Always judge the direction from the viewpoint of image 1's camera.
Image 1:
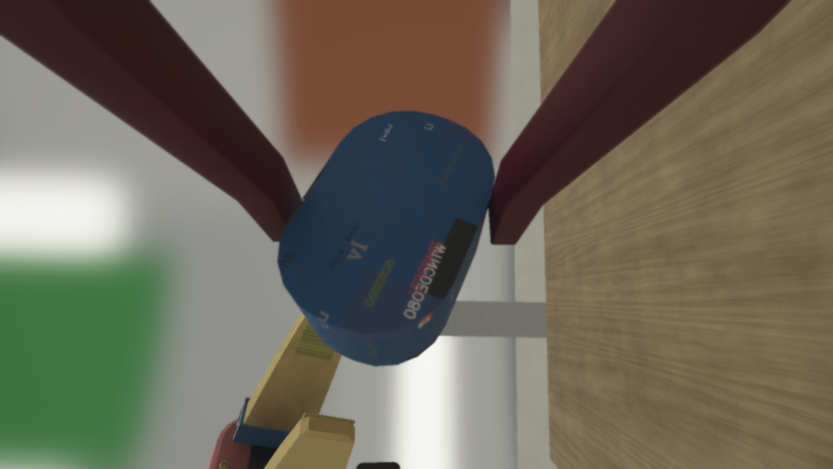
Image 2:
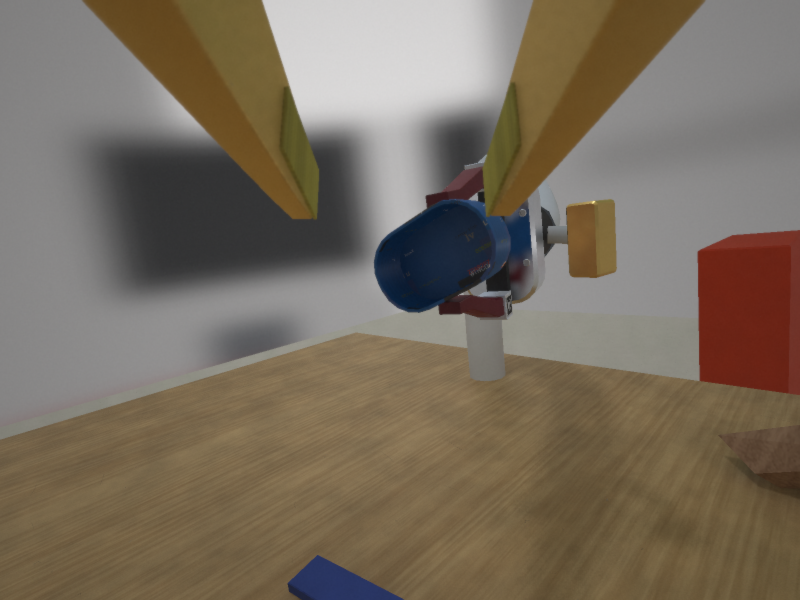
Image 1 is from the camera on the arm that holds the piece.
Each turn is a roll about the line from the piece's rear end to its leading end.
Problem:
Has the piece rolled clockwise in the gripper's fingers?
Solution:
Yes

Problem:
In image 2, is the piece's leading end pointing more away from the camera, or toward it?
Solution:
Toward
